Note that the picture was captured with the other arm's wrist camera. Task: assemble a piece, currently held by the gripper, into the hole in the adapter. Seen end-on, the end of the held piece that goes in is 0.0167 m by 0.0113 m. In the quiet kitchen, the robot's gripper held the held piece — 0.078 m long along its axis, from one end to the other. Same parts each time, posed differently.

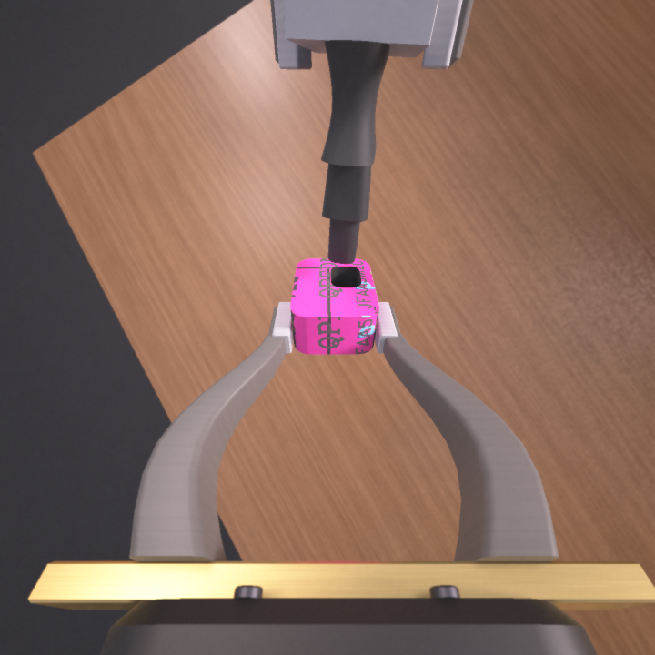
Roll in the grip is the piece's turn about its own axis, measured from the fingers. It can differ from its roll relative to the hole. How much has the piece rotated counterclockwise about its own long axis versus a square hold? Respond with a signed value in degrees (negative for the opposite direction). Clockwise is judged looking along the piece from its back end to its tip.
+13
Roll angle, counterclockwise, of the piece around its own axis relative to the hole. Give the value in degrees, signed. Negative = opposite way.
-9
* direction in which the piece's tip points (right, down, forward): [-0.04, 0.77, 0.64]

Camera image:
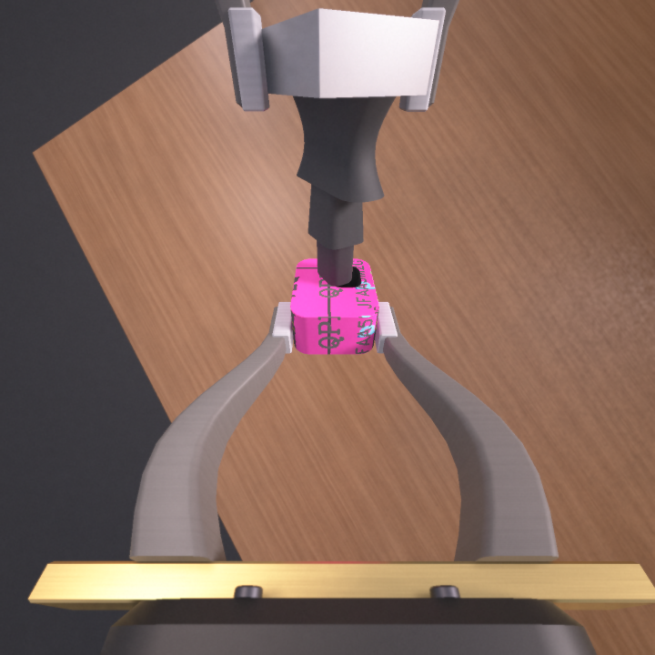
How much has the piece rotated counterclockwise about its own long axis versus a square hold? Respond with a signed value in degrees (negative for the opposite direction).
+29
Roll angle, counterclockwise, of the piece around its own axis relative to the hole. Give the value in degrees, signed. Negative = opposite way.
+29
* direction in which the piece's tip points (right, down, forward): [0.00, 0.76, 0.64]

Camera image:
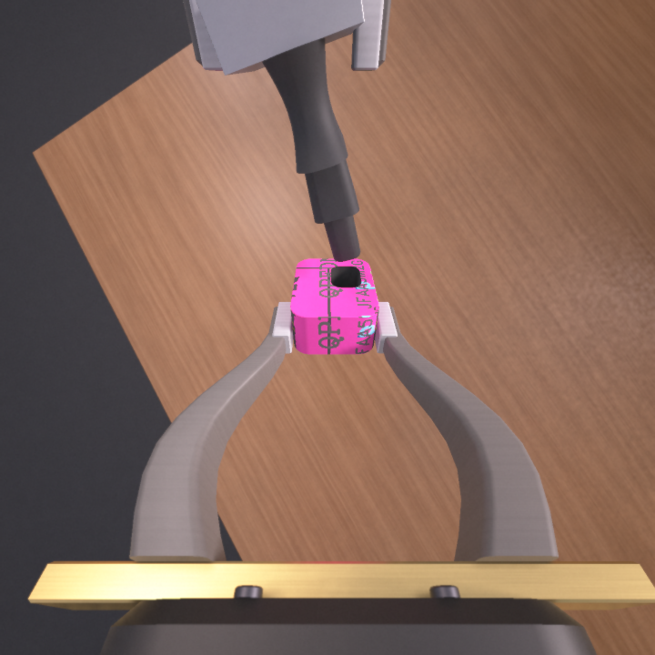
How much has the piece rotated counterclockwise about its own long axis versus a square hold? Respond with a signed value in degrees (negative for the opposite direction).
0
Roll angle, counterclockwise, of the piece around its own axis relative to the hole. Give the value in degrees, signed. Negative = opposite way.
0
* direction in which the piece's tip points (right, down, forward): [0.27, 0.71, 0.65]

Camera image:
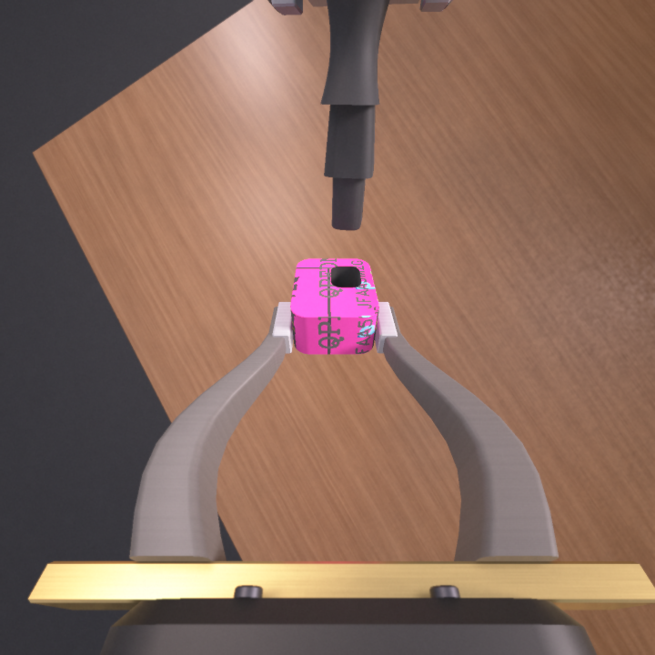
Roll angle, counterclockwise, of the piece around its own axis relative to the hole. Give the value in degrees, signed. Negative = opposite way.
-10
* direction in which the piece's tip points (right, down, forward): [-0.01, 0.79, 0.61]

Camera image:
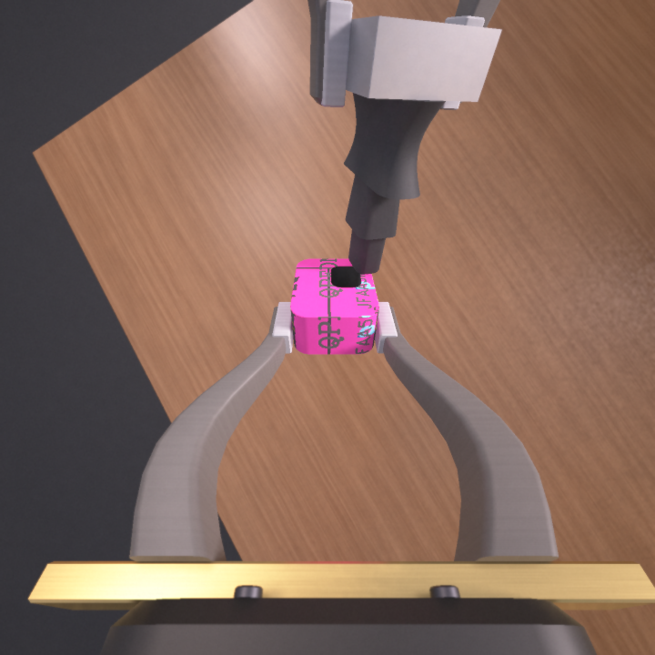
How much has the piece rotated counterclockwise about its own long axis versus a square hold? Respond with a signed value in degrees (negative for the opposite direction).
0
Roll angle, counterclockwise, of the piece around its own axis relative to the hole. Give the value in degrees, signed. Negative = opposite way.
+17
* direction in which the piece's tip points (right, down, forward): [-0.06, 0.72, 0.69]

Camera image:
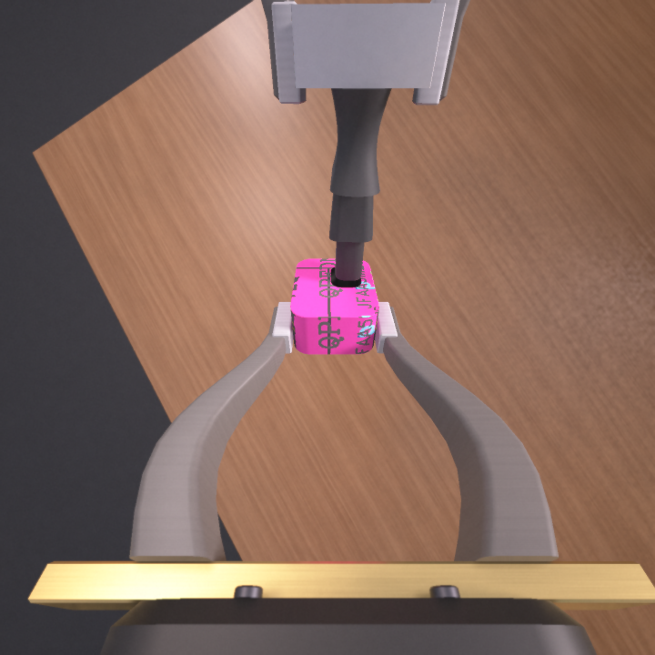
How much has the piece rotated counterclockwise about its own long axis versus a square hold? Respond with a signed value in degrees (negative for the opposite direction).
+5
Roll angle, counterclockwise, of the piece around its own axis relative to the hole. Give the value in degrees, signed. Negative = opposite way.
-2
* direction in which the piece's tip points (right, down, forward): [0.00, 0.76, 0.64]

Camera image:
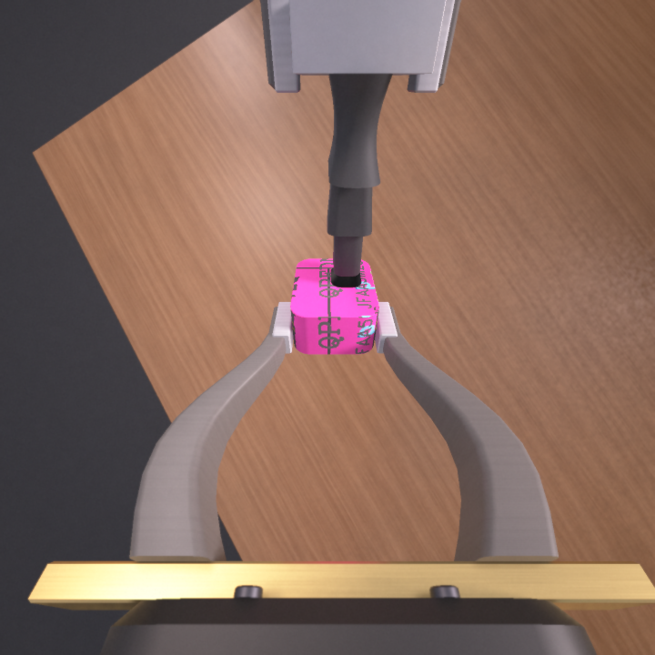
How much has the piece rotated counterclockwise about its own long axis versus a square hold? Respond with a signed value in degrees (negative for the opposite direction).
0
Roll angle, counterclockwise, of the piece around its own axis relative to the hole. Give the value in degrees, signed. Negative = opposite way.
0
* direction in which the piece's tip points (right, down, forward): [0.00, 0.76, 0.64]

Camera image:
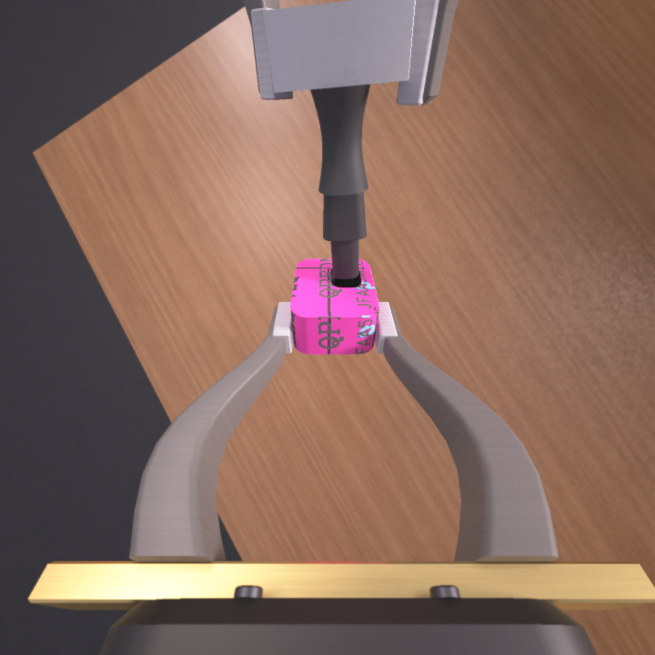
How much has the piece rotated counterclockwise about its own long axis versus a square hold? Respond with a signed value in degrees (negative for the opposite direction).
+31
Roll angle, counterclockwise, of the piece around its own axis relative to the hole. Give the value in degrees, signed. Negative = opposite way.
-2
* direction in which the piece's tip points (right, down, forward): [0.07, 0.76, 0.64]
